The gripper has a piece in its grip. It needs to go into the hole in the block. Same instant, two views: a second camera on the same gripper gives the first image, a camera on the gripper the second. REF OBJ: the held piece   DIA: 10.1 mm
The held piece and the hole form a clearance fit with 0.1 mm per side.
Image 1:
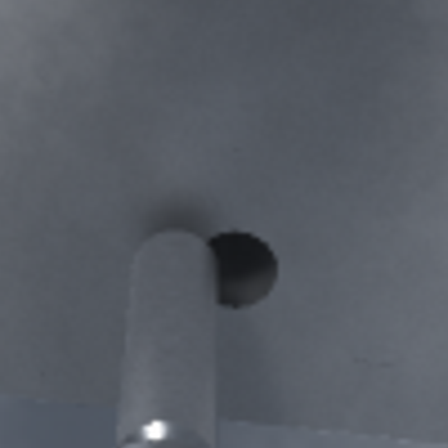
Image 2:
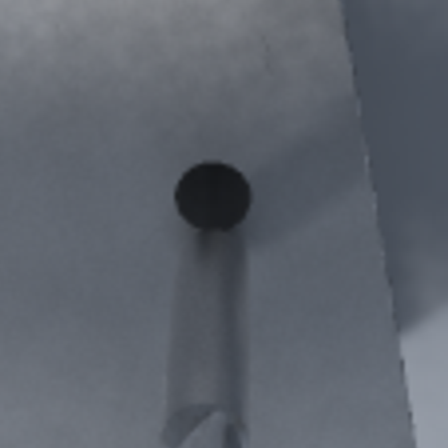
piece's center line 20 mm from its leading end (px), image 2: (209, 332)

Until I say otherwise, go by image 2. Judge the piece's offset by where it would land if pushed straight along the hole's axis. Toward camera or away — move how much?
7.5 mm toward the camera.
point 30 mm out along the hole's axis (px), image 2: (208, 302)
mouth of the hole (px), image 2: (213, 197)
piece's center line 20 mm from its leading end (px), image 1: (171, 345)
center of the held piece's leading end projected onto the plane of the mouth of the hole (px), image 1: (176, 251)
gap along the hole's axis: 3.8 mm
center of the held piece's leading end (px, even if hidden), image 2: (212, 260)
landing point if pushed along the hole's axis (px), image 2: (212, 248)
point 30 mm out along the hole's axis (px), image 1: (236, 393)
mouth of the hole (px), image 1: (235, 270)
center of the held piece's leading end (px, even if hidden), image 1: (175, 265)
